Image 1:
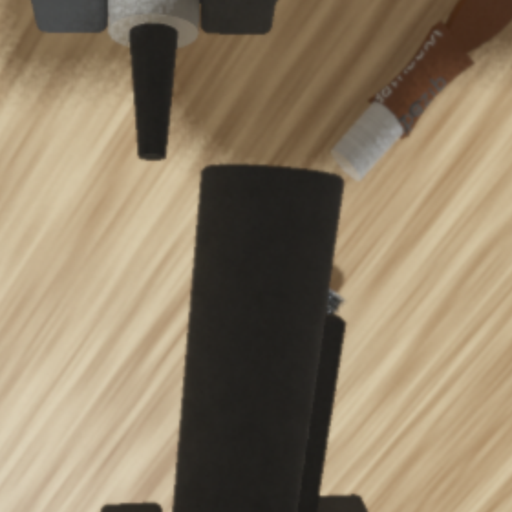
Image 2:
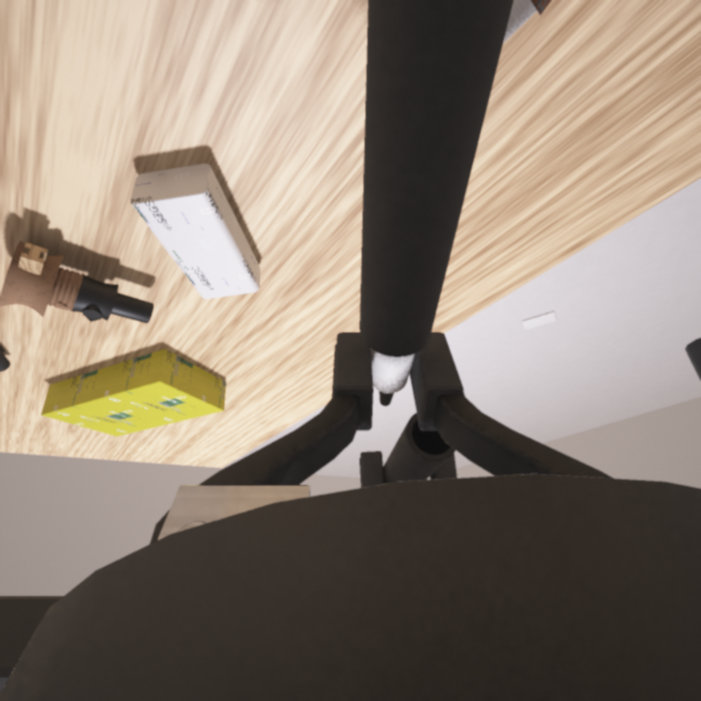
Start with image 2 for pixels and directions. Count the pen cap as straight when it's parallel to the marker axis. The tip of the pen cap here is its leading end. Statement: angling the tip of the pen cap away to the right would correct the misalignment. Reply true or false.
false

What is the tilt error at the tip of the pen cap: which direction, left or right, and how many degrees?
Right, 6°

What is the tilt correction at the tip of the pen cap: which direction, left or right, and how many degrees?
Left, 6°

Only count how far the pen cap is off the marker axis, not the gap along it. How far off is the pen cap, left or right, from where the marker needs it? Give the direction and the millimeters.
12.4 mm right

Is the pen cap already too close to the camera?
Yes

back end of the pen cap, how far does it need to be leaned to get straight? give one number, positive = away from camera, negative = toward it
-6°

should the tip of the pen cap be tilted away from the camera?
yes
